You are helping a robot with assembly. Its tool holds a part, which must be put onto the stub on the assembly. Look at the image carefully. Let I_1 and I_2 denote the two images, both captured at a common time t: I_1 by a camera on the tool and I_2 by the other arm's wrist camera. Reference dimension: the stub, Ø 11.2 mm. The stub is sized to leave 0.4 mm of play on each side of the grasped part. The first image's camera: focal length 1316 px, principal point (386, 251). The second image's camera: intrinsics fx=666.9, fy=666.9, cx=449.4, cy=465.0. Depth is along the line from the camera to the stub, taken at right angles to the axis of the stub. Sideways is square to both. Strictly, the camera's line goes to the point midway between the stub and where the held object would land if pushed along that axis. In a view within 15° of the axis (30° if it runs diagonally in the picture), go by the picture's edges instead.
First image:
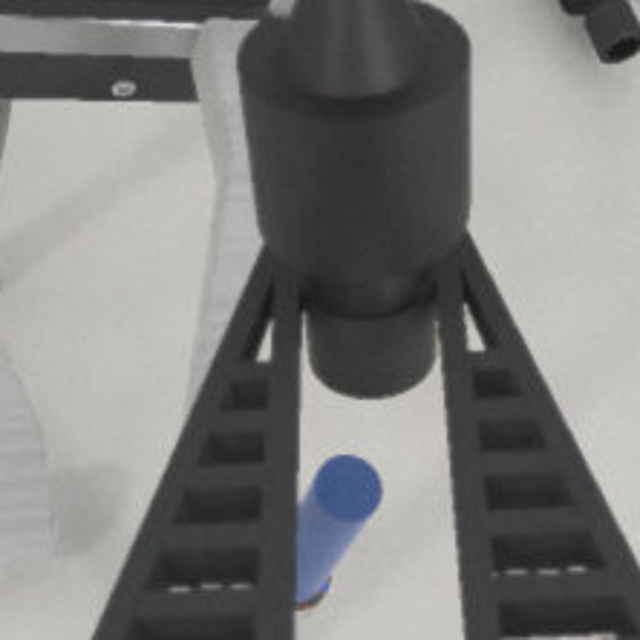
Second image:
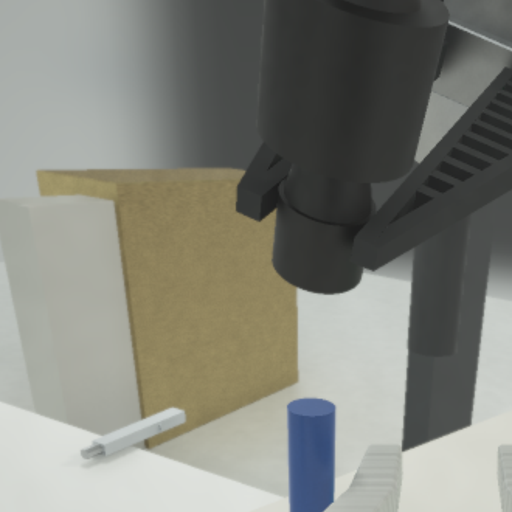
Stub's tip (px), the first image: (348, 487)
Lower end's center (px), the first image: (372, 353)
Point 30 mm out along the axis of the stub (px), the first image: (396, 411)
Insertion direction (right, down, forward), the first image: [-0.25, 0.50, 0.83]
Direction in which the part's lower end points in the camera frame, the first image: [0.04, 0.75, 0.66]
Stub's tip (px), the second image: (311, 406)
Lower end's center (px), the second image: (317, 267)
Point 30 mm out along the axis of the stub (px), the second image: (311, 275)
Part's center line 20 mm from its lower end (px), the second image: (332, 172)
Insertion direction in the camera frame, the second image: [-0.09, 0.89, 0.45]
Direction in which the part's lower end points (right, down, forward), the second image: [-0.28, 0.63, 0.72]
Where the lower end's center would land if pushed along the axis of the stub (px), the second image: (317, 420)
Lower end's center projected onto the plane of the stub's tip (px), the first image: (322, 445)
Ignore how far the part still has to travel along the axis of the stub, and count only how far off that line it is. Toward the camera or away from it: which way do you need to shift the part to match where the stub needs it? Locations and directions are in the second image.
Away
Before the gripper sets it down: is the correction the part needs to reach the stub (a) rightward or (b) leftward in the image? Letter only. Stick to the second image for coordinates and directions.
b
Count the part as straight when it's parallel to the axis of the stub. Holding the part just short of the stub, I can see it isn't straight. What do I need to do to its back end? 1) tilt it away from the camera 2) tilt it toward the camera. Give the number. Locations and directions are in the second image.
1
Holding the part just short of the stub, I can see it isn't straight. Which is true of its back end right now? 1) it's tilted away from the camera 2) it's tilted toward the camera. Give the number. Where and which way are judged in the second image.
2
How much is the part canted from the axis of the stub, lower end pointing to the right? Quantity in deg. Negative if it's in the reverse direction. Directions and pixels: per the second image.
-7
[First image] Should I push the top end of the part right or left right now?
Right
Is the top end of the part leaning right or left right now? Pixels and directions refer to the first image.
Left
